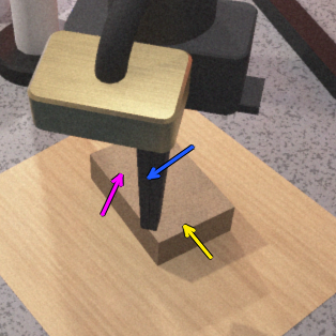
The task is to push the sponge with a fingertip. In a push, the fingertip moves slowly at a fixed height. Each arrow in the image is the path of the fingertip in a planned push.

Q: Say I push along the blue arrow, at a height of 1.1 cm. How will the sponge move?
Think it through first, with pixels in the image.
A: The push goes from (192, 146) to (149, 177).
In the image, it goes mostly left.
The center of mass is at (158, 191).
The push's line passes above the center of mass.
Pushing left, above the center of mass, turns it counterclockwise.
Answer: It slides, and turns counterclockwise by about 25° (seen from above).
